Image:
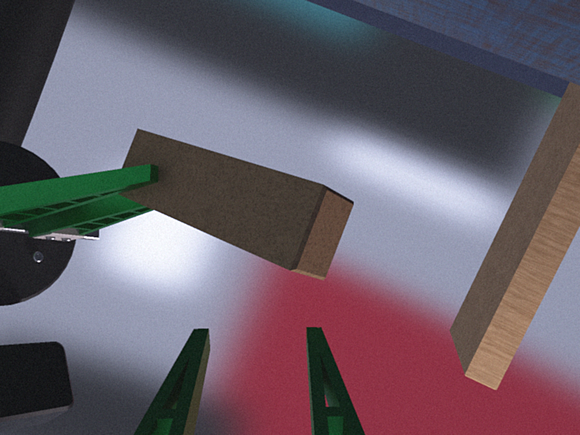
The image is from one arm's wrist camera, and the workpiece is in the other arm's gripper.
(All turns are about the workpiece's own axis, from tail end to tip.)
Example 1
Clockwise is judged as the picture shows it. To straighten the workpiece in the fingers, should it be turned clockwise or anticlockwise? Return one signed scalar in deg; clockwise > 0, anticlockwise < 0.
-7.0
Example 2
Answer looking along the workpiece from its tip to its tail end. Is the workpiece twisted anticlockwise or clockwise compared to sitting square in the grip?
Clockwise
